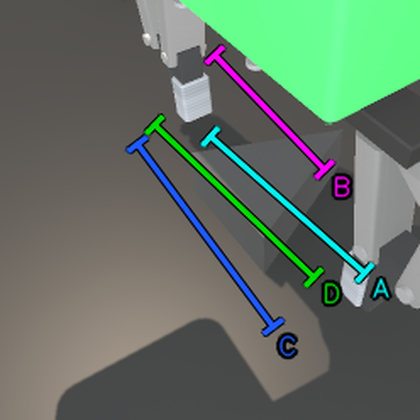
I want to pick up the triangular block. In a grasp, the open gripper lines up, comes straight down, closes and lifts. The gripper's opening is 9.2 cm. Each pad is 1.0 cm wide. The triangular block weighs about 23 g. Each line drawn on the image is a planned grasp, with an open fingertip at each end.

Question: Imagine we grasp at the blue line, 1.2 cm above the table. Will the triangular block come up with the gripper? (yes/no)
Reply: no
